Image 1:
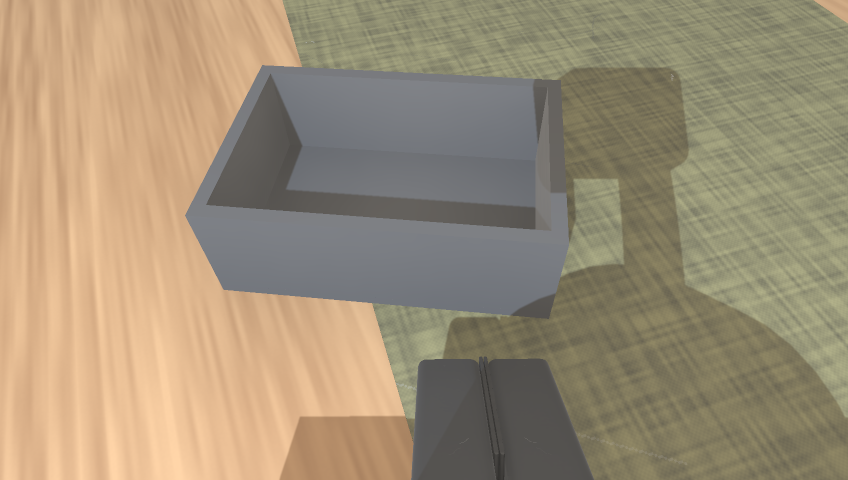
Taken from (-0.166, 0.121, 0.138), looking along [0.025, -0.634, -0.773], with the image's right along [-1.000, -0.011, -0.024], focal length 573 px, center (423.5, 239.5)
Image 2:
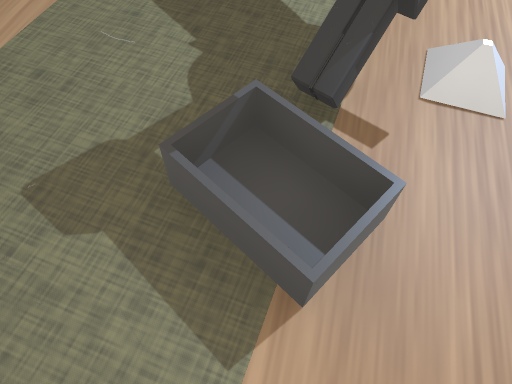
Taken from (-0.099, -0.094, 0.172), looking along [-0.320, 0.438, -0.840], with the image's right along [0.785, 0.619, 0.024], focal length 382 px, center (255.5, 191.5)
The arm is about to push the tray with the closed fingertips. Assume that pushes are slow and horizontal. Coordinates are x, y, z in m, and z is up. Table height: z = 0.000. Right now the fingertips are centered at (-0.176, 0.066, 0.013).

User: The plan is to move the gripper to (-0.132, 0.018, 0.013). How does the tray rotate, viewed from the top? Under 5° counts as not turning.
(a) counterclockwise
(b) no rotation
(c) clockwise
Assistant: c
